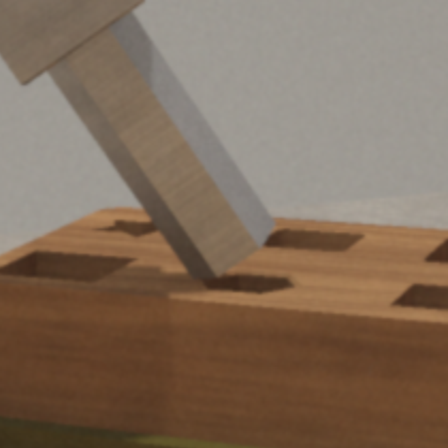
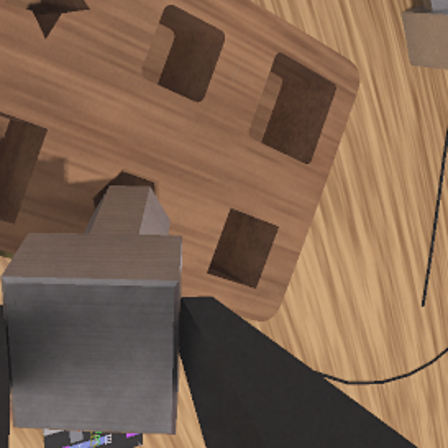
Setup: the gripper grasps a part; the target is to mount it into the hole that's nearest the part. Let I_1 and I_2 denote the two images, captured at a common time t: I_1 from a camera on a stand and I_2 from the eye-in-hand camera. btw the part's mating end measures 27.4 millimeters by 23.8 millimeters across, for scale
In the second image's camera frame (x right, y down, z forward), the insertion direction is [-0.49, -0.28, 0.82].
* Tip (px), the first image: (234, 251)
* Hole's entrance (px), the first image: (249, 281)
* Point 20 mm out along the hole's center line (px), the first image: (250, 210)
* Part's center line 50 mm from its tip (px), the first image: (131, 103)
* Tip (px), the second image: (129, 219)
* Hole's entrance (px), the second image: (128, 209)
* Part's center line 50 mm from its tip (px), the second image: (115, 272)
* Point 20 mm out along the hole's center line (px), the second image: (157, 221)
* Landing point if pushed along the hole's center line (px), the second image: (117, 214)
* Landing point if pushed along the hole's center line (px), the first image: (234, 282)
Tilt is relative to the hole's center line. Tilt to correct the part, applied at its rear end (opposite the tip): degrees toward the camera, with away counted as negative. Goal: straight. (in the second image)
-29.9°
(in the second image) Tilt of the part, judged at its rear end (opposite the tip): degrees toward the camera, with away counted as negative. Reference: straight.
29.9°
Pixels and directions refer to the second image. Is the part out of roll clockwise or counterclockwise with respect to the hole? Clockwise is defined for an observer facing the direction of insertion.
Counterclockwise
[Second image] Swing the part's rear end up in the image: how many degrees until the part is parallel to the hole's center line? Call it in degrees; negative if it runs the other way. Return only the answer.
17.6
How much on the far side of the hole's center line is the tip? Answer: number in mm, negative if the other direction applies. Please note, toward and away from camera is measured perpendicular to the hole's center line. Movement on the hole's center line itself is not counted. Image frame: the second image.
-3.3
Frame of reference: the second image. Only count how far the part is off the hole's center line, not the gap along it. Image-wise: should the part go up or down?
Up
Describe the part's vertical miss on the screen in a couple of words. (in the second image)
Too far down
